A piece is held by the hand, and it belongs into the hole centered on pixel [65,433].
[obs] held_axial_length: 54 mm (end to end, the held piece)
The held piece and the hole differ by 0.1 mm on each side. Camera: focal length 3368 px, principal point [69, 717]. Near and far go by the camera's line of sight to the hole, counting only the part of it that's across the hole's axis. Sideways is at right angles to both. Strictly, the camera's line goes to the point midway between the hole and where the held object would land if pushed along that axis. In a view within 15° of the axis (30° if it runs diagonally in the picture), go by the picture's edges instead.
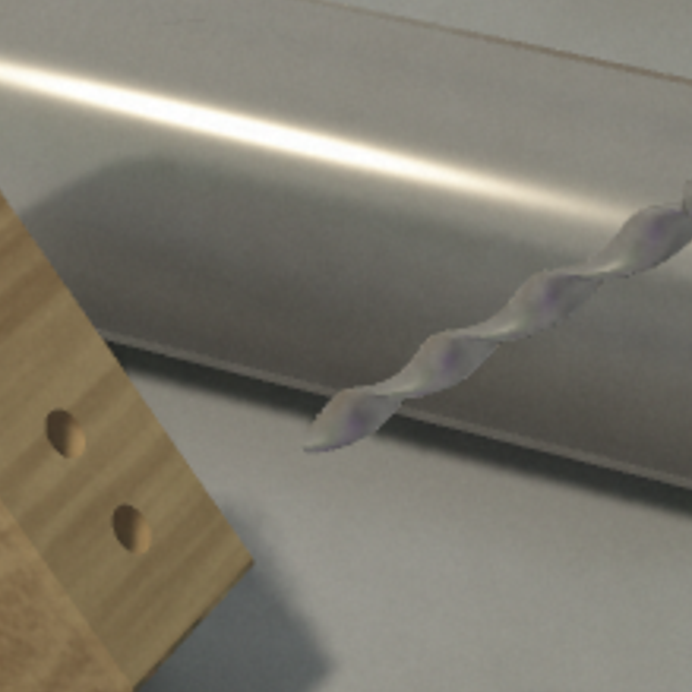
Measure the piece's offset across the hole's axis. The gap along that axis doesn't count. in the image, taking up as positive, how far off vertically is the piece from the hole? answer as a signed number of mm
-7 mm

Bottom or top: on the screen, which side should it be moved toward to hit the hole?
top

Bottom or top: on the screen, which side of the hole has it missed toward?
bottom

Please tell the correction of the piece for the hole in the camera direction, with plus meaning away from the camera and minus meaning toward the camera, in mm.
-2 mm

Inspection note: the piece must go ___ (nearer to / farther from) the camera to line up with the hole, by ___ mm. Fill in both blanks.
Nearer to, 2 mm

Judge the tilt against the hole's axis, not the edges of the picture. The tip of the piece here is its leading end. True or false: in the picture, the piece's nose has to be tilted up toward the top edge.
True

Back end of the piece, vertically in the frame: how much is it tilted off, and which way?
3°, up

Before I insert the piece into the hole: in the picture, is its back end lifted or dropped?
Lifted
